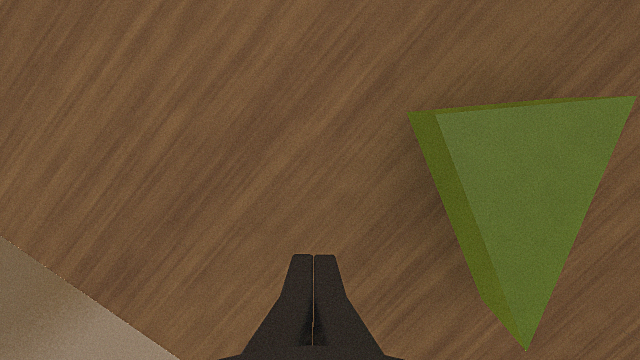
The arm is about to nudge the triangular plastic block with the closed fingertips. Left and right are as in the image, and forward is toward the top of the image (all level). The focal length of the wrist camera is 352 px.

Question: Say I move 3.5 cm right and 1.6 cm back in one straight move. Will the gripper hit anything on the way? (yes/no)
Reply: no
